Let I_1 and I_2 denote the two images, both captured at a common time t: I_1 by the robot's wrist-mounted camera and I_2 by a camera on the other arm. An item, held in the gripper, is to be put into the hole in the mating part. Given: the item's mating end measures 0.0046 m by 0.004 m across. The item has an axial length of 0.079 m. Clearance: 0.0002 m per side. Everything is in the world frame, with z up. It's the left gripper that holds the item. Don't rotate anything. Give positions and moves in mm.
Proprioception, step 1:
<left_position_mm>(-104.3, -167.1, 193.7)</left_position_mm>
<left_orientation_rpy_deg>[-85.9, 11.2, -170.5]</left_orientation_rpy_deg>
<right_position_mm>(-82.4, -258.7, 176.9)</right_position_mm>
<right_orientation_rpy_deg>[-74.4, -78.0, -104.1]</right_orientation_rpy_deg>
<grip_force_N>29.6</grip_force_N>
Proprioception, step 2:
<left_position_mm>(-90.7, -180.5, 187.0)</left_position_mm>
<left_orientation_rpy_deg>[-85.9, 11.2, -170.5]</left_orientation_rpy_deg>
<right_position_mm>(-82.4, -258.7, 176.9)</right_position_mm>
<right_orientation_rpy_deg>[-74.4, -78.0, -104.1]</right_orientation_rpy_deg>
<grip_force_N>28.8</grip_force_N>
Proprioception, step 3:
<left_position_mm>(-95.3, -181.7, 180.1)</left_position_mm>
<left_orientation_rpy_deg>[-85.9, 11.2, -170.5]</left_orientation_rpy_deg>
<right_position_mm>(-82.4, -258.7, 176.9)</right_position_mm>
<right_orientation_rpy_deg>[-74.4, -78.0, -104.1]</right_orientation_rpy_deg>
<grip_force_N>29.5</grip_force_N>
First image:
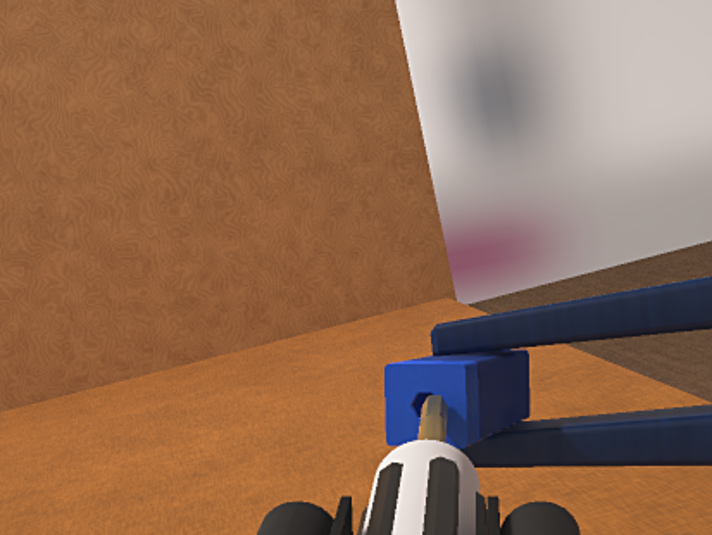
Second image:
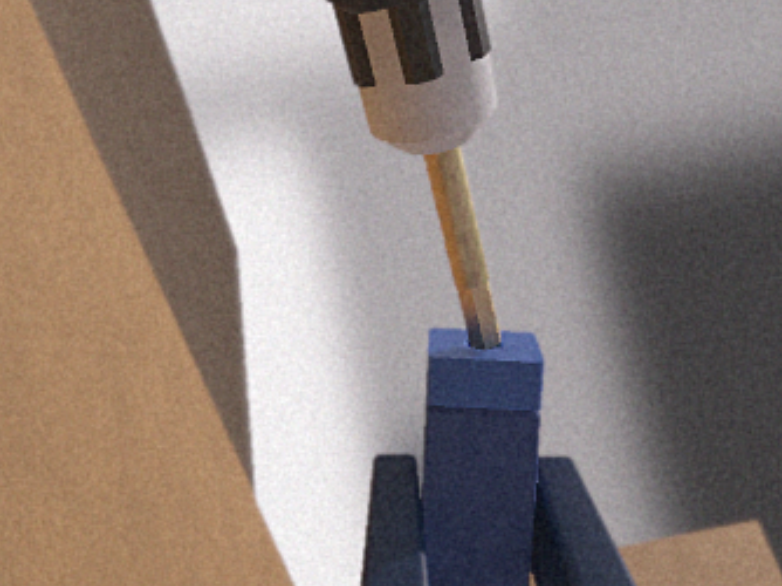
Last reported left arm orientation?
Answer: [-85.9, 11.2, -170.5]
